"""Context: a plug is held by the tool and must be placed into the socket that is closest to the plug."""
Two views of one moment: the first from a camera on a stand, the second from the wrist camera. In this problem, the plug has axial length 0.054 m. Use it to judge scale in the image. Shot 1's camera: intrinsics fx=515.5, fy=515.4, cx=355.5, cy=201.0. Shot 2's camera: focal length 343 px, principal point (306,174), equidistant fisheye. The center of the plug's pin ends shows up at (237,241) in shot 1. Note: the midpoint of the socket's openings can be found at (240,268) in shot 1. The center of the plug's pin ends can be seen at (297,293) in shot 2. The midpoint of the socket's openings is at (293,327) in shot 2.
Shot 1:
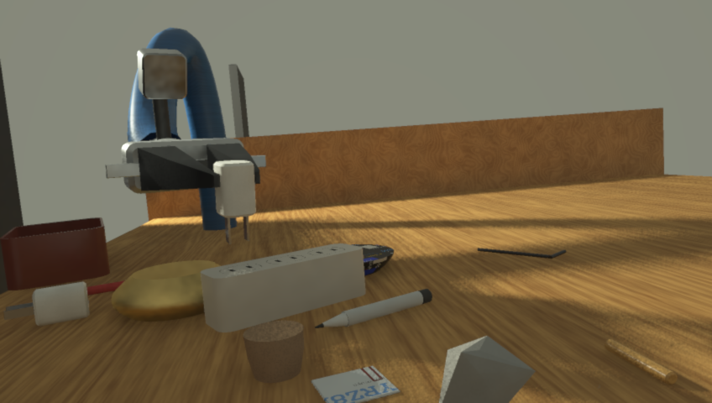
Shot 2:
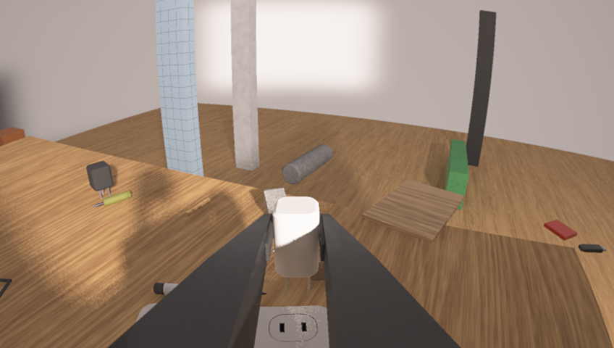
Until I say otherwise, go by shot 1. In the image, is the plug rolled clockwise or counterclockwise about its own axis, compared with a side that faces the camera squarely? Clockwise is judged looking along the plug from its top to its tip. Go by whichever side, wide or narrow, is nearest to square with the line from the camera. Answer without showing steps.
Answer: counterclockwise
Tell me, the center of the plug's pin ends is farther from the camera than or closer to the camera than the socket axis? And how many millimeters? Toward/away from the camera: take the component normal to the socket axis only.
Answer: closer, 8 mm
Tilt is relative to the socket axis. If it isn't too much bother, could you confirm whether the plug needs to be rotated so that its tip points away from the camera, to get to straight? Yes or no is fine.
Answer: No
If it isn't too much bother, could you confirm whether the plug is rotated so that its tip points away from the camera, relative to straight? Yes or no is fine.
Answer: Yes
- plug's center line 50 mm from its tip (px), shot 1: (233,167)
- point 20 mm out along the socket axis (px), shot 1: (237,240)
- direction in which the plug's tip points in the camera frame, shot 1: [0.02, 0.99, 0.17]
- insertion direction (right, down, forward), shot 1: [0.07, 0.99, 0.10]
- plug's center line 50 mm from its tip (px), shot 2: (296,212)
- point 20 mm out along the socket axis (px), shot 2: (292,303)
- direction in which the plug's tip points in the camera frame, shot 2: [0.00, 0.96, 0.29]
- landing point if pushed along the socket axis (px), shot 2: (297,318)
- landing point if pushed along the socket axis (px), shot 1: (240,271)
